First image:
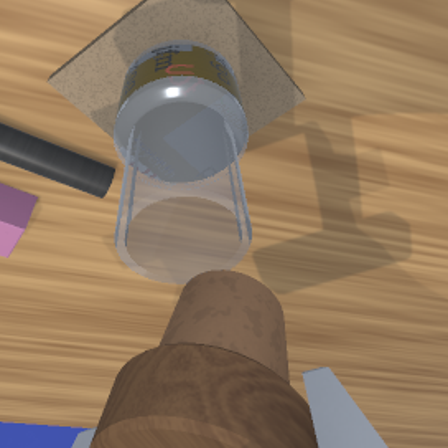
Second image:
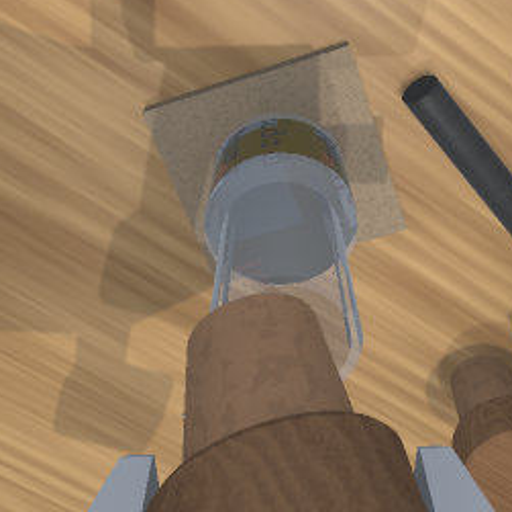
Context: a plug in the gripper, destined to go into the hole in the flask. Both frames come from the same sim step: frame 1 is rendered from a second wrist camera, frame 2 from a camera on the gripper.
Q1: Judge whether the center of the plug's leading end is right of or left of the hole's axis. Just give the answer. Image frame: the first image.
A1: right
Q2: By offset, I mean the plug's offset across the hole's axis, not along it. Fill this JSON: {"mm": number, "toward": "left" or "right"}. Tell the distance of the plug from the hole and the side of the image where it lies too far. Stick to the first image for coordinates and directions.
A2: {"mm": 9.5, "toward": "right"}
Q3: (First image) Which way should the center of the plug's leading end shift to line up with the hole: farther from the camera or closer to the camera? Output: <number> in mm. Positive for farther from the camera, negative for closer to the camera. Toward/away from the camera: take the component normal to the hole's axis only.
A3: -10.7
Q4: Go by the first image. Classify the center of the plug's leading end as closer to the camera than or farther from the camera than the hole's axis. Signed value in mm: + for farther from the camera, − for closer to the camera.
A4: +10.7
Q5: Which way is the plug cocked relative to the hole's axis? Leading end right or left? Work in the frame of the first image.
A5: right
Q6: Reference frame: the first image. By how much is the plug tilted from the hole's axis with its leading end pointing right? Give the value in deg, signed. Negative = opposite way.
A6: +15
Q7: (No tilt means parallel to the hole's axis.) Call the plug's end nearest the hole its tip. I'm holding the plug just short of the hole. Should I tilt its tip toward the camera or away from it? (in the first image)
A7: Toward the camera.
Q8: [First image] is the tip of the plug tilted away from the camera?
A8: yes
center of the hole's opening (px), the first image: (183,239)
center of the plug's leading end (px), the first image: (230,311)
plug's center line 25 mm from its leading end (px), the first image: (209,444)
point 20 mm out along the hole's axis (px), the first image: (185,328)
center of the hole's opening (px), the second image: (284,342)
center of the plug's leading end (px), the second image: (253,336)
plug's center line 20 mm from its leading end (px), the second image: (276,472)
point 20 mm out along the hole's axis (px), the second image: (288,443)
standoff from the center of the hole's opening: 11.2 mm
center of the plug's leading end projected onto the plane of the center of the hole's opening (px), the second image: (255,289)
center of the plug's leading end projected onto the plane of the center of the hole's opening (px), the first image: (225,266)
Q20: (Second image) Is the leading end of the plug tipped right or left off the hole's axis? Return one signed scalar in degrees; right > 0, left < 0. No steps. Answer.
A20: -11
